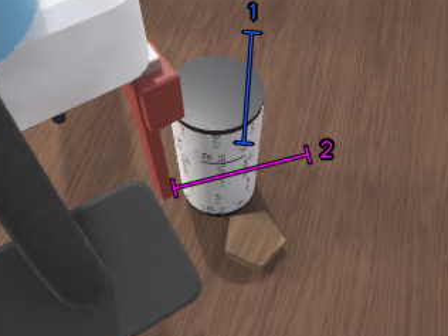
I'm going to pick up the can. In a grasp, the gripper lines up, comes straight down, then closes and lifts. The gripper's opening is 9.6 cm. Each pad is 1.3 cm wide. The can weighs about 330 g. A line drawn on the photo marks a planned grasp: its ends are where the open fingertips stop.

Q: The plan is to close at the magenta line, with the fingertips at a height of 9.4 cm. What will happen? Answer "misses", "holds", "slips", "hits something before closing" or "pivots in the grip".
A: misses
